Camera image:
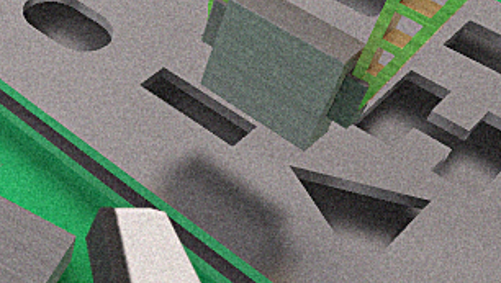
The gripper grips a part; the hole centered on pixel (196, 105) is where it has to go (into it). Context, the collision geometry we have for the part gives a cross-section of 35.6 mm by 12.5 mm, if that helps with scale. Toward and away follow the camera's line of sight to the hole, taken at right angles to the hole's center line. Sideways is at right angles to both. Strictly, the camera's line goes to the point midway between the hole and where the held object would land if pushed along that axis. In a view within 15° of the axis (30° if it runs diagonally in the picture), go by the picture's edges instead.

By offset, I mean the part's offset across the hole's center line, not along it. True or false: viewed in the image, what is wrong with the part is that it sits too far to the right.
True

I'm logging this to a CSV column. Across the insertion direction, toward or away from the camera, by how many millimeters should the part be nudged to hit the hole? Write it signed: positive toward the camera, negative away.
-13.2
